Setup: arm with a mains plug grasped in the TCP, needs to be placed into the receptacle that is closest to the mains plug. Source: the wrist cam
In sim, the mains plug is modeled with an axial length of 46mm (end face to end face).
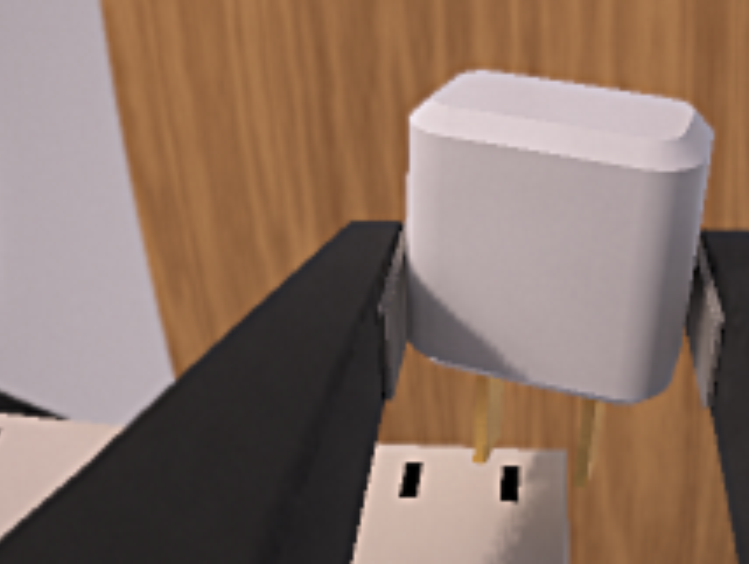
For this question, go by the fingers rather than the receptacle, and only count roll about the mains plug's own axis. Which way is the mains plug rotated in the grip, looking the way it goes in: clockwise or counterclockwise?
clockwise
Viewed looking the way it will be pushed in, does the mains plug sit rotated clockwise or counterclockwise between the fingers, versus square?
clockwise
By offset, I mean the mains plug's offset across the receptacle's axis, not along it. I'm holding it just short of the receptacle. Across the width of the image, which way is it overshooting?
To the right.
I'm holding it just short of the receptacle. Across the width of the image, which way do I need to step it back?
To the left.
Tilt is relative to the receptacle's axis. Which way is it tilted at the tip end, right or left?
left
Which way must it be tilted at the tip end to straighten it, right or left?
right
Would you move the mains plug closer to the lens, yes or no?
No
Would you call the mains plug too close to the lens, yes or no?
Yes
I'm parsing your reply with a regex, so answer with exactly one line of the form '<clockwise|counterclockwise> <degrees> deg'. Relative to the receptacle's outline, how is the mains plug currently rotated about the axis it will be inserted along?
clockwise 15 deg
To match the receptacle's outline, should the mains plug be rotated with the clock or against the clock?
against
